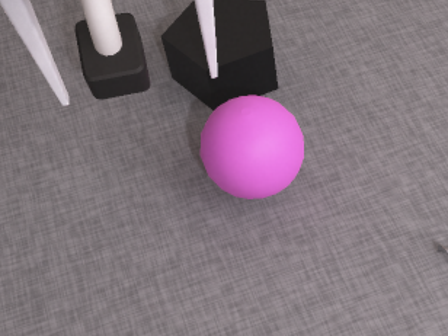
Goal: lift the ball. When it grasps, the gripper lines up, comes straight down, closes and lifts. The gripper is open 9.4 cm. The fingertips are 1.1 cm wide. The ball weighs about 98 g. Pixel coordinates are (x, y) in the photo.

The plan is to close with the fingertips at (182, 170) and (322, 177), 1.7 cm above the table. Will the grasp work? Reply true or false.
true
